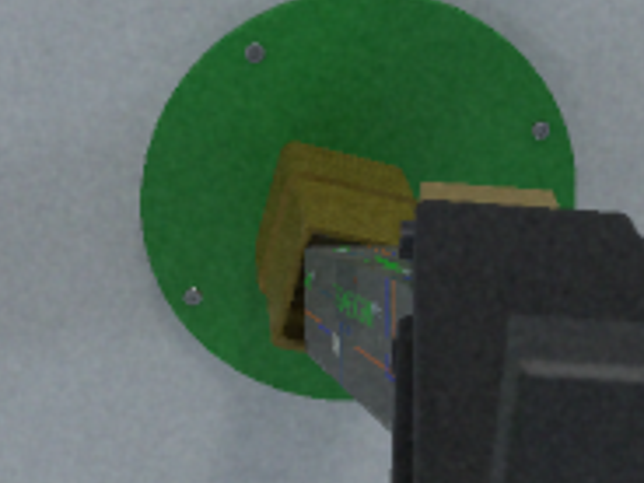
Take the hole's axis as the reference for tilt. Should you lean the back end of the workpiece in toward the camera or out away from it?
away
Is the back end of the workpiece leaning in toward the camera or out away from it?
toward
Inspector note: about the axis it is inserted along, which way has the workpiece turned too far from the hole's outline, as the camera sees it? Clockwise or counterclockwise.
counterclockwise
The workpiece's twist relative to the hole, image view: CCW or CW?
CCW
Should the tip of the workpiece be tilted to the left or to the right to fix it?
The tip should be tilted to the right.
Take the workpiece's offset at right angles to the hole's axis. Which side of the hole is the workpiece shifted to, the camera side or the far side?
The camera side, 2.6 mm.
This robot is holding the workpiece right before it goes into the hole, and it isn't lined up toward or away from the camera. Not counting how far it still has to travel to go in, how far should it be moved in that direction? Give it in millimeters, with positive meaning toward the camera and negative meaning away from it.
-2.6 mm
